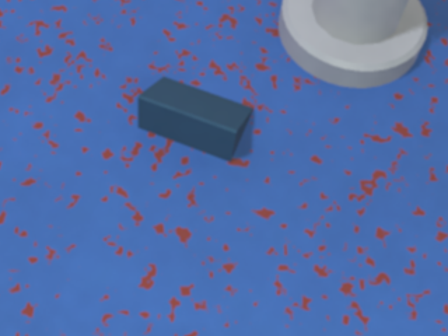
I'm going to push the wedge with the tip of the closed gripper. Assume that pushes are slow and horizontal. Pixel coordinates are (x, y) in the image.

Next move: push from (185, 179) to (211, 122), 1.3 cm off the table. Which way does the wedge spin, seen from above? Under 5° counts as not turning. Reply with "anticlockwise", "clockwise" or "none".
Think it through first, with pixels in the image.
In the image, it goes mostly up.
The center of mass is at (193, 115).
The push's line passes right of the center of mass.
Pushing up, right of the center of mass, turns it counterclockwise.
Answer: anticlockwise
